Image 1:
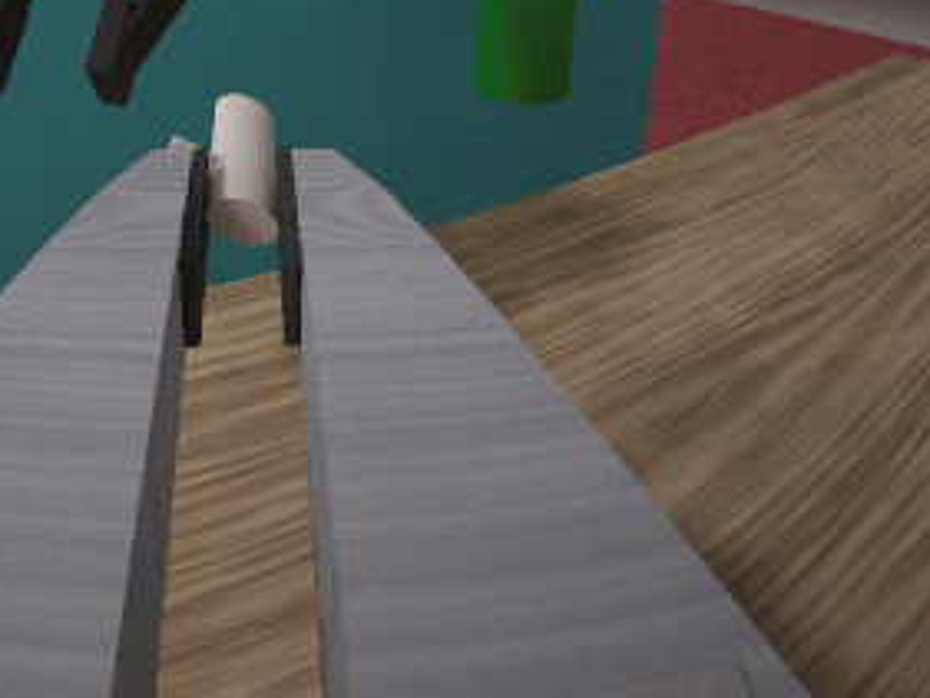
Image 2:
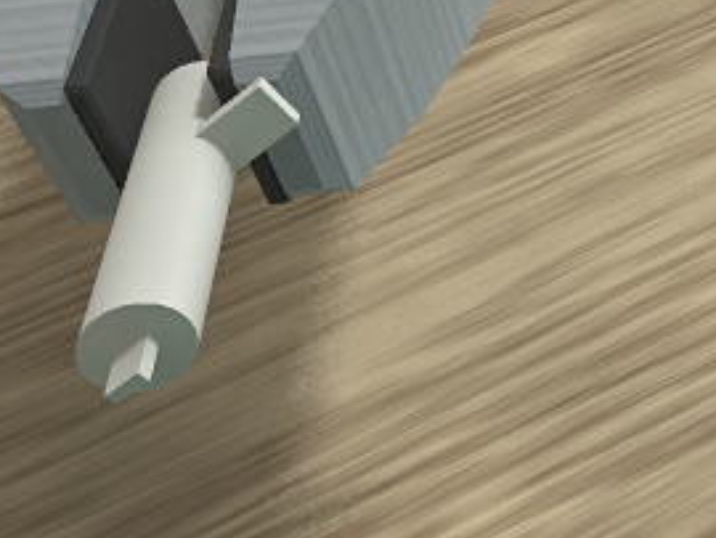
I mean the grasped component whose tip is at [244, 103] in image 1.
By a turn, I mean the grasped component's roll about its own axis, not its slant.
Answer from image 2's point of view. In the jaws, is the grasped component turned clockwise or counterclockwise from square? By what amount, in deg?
Counterclockwise, 27 deg

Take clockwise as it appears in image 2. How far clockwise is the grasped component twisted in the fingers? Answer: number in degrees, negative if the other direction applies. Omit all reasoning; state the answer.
-27

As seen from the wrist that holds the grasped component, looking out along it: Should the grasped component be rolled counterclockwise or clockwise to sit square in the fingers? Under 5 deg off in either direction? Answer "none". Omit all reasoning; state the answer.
Counterclockwise

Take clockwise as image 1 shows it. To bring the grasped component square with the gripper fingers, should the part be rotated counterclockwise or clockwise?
Counterclockwise
